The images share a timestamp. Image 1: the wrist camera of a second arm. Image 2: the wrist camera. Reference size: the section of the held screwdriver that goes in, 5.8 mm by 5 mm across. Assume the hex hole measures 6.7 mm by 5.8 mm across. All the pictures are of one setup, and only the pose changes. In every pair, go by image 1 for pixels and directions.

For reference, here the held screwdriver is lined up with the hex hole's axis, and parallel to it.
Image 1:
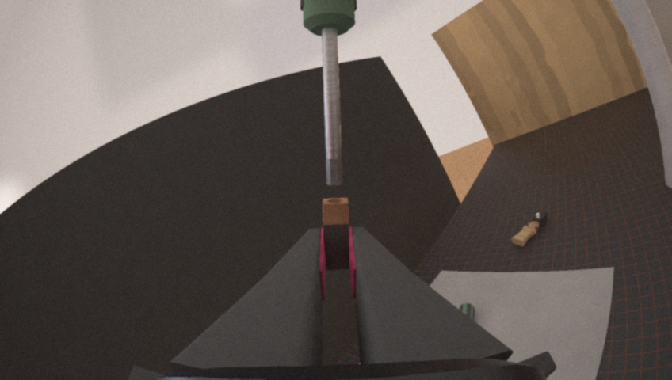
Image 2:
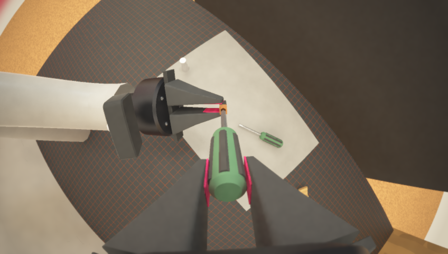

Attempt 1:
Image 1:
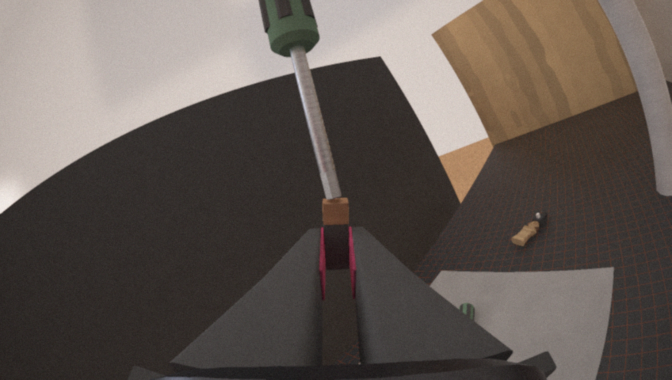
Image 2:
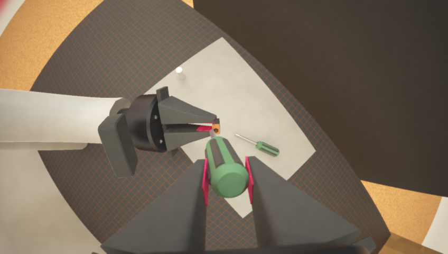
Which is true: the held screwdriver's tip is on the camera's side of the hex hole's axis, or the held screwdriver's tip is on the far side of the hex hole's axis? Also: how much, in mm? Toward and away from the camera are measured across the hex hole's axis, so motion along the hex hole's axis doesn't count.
Camera's side, 4.6 mm

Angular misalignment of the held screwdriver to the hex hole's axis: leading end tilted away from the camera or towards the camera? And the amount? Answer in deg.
Towards, 8°

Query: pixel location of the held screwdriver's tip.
[334, 198]

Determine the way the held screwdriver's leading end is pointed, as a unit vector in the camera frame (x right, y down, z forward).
[0.24, 0.97, 0.07]

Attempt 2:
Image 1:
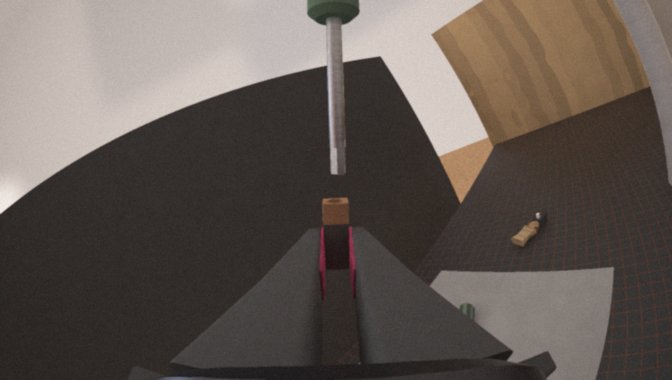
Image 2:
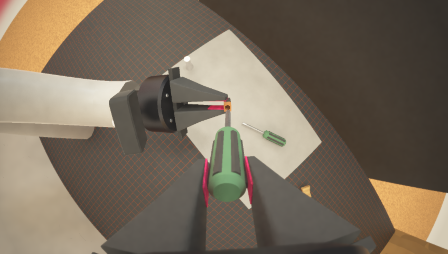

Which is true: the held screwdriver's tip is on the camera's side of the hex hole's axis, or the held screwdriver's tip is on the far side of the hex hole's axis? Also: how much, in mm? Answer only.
Far side, 0.3 mm

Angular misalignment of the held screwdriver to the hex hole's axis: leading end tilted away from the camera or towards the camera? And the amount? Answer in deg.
Away, 2°

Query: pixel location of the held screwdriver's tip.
[338, 173]

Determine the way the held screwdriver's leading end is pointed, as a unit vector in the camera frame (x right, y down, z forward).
[0.03, 0.97, 0.24]
